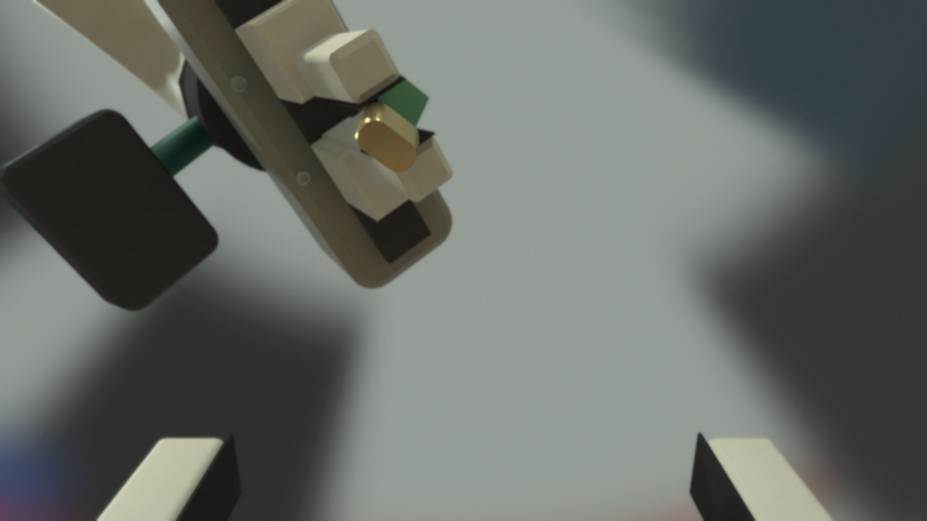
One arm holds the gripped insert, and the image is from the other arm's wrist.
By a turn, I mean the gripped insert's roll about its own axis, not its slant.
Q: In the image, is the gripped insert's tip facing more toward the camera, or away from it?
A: toward

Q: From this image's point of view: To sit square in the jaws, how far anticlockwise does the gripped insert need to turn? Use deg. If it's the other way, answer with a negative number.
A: -24

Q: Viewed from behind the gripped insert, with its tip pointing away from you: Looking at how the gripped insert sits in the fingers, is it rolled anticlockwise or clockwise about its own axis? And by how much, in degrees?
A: 24 deg clockwise

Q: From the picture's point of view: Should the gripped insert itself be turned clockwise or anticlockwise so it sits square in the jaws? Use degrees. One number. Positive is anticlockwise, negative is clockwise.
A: -24
